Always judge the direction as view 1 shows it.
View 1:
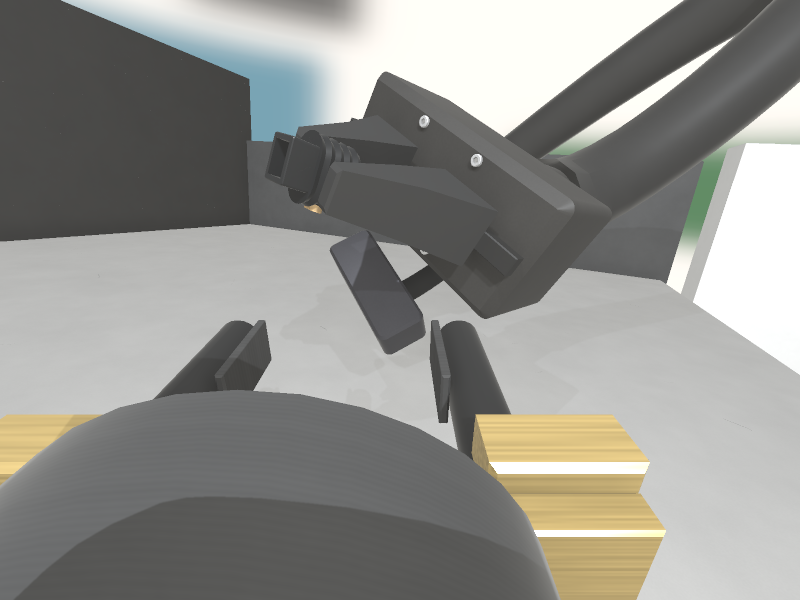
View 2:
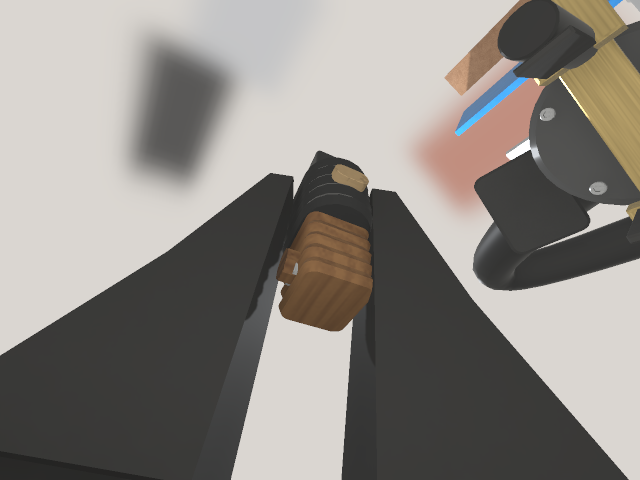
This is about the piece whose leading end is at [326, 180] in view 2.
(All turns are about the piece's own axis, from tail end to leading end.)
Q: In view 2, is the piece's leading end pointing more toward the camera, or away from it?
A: Away
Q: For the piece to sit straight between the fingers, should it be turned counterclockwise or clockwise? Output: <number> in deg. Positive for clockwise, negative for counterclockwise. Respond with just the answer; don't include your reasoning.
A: 18
